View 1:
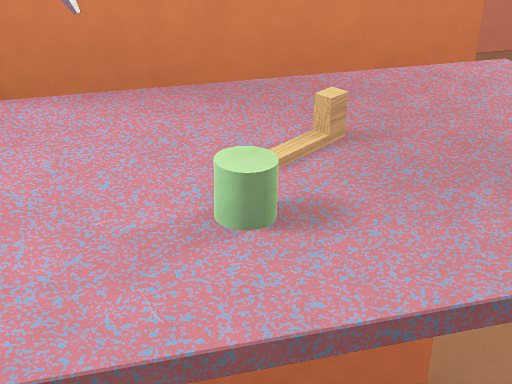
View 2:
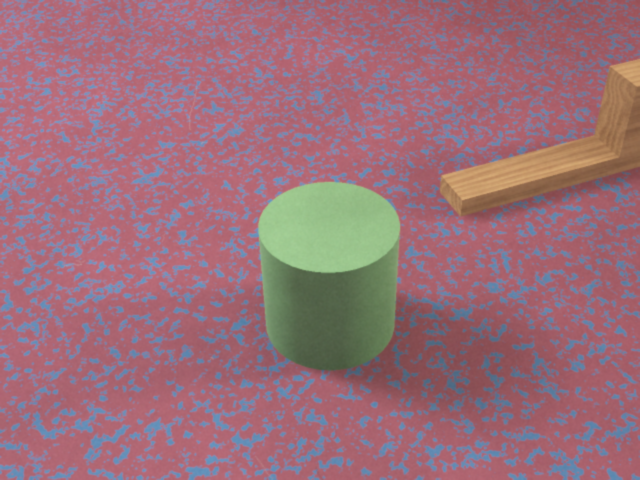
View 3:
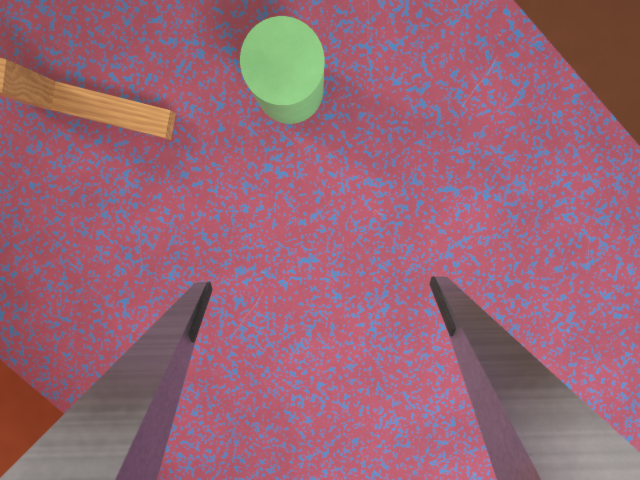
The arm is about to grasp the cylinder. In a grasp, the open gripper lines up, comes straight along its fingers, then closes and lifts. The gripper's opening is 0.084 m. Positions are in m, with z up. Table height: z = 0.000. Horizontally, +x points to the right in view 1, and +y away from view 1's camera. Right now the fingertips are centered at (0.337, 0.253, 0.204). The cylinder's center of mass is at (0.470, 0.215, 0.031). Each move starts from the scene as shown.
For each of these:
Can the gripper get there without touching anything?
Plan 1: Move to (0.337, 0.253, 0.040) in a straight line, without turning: Yes.
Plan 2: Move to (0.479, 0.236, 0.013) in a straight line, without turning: No.
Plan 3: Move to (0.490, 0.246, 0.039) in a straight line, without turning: No.
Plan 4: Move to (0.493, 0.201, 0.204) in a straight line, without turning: Yes.
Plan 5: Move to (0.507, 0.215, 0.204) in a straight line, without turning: Yes.
